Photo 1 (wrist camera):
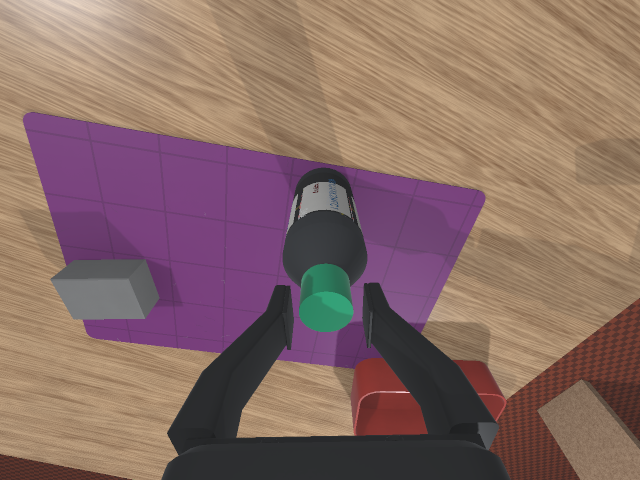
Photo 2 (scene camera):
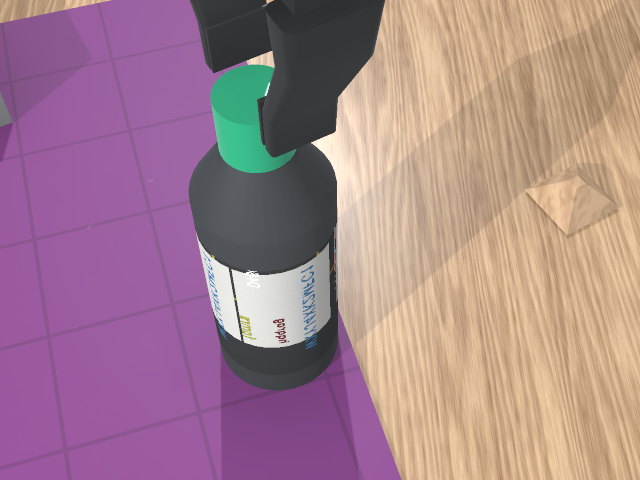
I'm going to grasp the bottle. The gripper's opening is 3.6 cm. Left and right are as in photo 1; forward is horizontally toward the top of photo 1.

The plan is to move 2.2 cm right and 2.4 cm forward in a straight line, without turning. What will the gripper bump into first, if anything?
The bottle
